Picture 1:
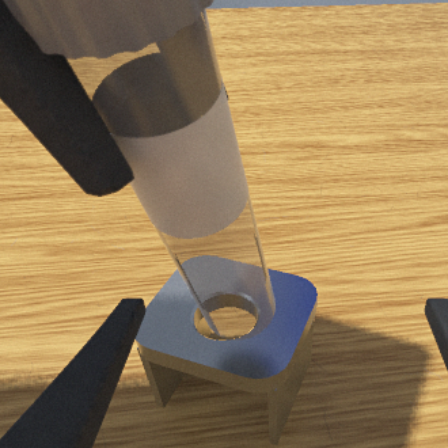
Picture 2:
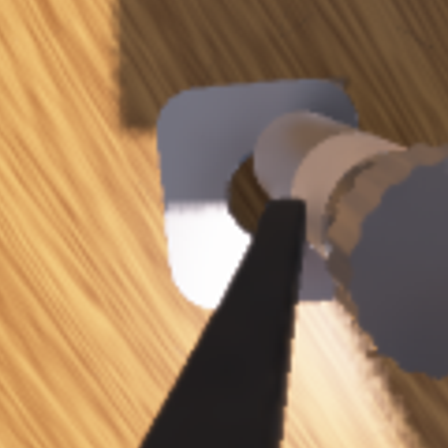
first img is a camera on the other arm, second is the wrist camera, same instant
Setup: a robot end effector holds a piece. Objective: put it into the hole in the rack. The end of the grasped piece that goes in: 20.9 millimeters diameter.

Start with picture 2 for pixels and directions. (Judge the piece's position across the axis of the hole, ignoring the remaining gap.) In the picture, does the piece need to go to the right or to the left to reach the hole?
It needs to go to the left.
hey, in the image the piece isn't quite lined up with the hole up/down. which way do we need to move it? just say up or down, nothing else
down
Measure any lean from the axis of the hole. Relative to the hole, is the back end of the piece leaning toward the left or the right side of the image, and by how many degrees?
Toward the right side, 17 degrees
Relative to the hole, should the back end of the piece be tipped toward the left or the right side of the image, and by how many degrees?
Toward the left side, 17 degrees
